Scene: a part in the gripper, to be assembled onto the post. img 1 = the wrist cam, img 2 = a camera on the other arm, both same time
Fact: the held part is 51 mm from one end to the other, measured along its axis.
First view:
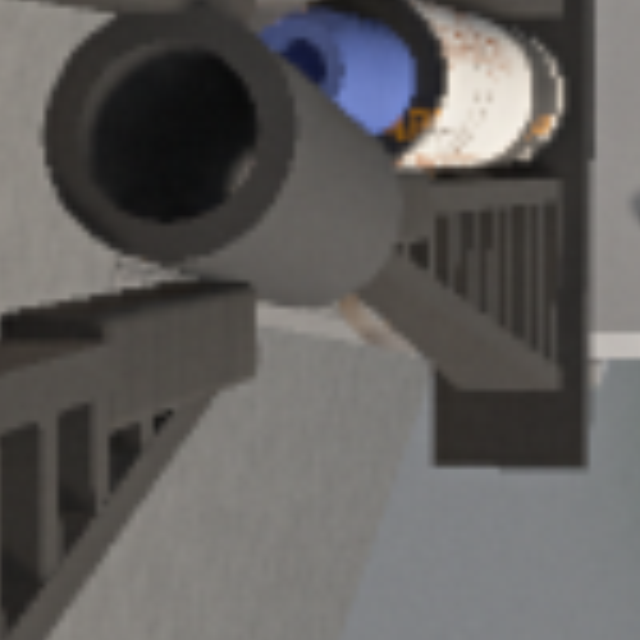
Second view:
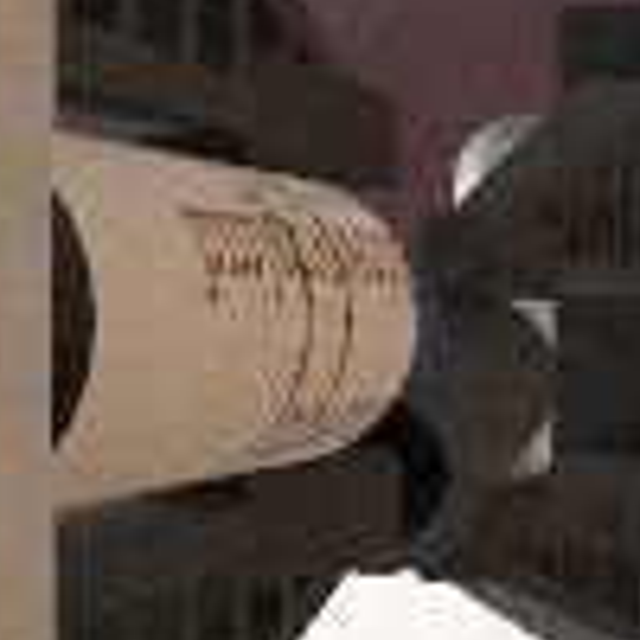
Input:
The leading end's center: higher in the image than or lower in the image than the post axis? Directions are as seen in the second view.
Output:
lower
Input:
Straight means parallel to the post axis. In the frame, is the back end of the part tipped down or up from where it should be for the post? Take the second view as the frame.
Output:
up
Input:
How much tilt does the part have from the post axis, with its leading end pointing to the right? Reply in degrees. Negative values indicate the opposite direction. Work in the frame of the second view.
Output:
3.0
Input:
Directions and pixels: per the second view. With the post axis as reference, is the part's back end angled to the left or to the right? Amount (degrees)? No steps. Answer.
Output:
left, 3.0°
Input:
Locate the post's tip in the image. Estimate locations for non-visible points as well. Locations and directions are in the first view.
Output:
(294, 70)
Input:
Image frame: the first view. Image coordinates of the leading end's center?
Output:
(302, 206)
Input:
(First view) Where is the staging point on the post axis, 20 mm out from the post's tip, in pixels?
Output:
(238, 63)
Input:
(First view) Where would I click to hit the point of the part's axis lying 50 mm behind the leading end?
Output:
(171, 133)
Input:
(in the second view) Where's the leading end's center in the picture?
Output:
(371, 470)
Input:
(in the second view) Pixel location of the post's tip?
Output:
(379, 319)
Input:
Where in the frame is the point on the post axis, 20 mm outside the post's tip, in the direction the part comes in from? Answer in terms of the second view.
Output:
(437, 319)
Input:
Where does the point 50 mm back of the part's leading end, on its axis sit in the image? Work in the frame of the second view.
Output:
(469, 380)
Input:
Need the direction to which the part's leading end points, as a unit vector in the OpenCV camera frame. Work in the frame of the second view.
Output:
[-0.14, 0.12, -0.98]
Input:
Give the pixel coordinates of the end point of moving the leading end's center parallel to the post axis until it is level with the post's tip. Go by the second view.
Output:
(338, 478)
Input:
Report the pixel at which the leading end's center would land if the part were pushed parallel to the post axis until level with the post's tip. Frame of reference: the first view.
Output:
(328, 204)
